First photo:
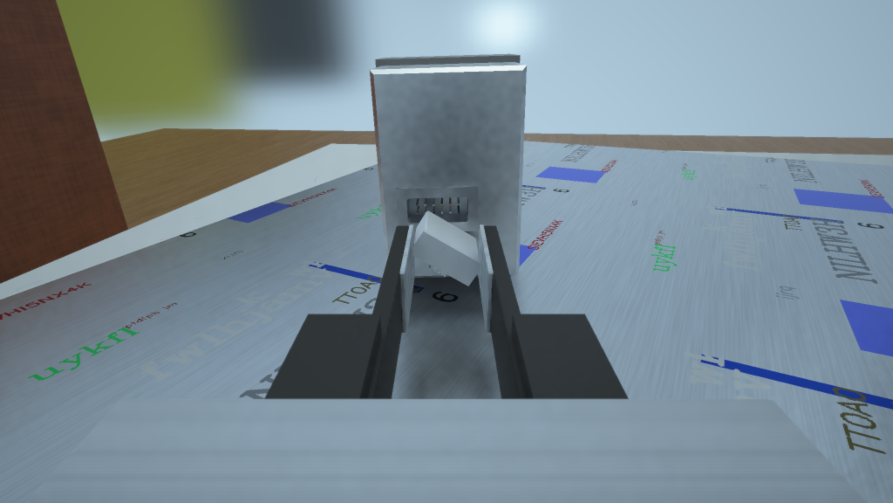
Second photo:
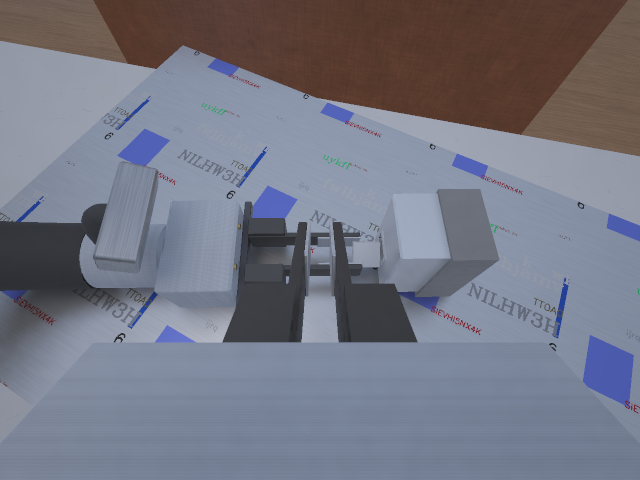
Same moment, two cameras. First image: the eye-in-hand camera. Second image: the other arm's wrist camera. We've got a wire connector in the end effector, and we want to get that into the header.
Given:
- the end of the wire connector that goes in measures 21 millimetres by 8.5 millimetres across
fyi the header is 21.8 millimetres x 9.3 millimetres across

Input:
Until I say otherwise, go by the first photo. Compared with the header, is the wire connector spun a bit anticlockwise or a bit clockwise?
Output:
clockwise
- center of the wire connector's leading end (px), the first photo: (446, 233)
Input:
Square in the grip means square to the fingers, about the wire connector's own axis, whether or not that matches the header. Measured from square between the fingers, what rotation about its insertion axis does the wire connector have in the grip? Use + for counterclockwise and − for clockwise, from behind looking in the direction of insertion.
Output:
-32°
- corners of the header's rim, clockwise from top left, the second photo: (380, 232), (383, 256), (381, 261), (378, 237)
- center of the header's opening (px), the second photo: (381, 246)
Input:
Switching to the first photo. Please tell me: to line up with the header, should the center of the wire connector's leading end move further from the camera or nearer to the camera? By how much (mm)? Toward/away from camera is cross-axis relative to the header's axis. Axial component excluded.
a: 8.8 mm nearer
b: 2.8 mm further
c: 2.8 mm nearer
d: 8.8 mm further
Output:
a
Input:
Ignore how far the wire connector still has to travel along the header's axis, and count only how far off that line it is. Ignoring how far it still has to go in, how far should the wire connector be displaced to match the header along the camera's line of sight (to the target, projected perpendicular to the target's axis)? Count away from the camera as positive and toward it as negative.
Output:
-8.8 mm
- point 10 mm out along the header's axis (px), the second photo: (368, 246)
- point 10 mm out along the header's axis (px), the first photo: (437, 219)
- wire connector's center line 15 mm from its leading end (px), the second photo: (361, 254)
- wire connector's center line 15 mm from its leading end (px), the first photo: (446, 250)
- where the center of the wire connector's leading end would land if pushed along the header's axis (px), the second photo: (379, 254)
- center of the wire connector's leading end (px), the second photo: (379, 254)
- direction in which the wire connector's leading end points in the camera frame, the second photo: [1.00, -0.01, 0.02]
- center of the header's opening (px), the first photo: (437, 210)
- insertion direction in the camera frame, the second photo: [1.00, -0.01, 0.03]
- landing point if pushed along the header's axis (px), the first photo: (446, 233)
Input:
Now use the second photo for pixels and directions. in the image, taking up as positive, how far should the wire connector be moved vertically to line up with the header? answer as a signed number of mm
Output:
+6.1 mm
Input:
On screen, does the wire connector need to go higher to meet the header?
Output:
Yes
